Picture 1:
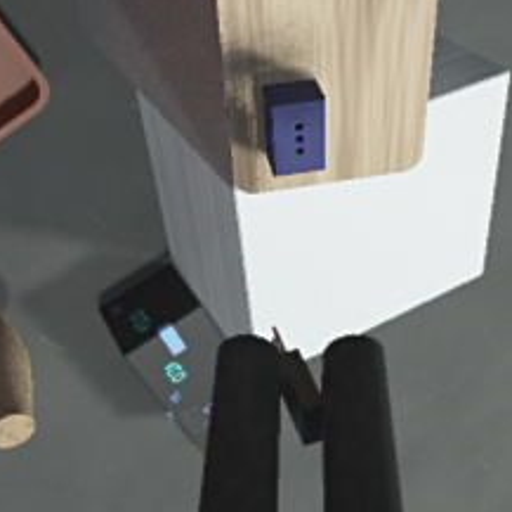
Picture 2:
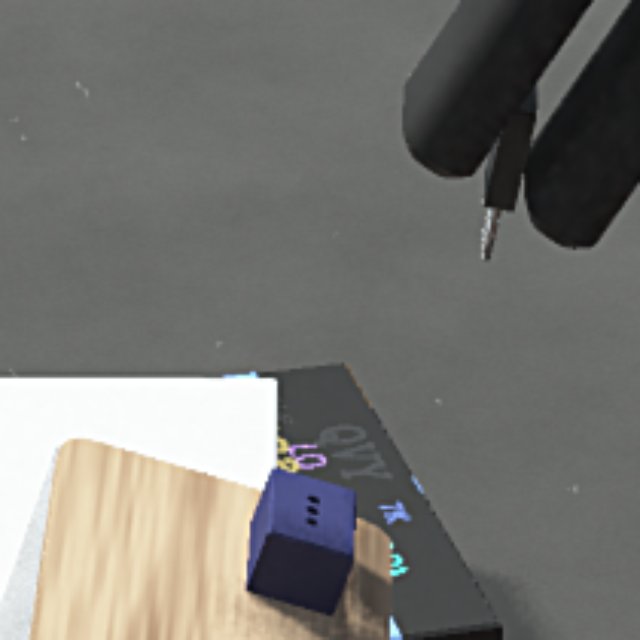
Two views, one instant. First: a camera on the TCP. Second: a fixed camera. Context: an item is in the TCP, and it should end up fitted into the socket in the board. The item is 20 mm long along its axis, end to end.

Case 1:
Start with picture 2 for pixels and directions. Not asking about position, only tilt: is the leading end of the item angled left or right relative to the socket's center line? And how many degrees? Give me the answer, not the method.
7.0° right
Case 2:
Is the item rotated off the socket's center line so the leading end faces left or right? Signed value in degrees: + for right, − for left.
7.0
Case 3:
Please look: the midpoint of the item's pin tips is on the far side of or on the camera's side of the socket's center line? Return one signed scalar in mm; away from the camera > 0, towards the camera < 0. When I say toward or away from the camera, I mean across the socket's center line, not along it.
23.5
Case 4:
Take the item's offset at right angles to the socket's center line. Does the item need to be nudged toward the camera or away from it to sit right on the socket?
Toward it
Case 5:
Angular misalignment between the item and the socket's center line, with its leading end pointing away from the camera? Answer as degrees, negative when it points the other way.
1.1
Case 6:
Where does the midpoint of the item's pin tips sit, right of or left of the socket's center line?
Right
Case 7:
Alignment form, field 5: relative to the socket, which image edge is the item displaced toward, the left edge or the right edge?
Right edge
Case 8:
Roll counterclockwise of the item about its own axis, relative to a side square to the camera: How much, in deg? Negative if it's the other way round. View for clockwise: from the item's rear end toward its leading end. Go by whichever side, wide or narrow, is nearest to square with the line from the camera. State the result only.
5.2
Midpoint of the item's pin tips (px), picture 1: (274, 338)
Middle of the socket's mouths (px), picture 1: (299, 139)
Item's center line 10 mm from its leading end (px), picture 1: (293, 380)
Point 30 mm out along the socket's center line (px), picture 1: (343, 236)
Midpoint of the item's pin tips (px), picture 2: (485, 248)
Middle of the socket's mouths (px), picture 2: (313, 510)
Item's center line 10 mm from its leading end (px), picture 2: (504, 171)
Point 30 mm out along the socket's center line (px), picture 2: (400, 283)
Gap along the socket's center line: 26.8 mm
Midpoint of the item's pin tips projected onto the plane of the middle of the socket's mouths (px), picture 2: (409, 444)
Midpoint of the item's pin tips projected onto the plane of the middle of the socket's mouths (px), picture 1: (247, 243)
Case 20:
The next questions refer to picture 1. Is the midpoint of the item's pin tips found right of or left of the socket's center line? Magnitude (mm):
15.9 mm left
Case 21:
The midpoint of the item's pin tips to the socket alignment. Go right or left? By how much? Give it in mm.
15.9 mm right
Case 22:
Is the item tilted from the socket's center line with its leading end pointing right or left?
Left
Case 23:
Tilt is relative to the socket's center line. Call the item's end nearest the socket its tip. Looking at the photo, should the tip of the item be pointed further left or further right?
It should be pointed further right.
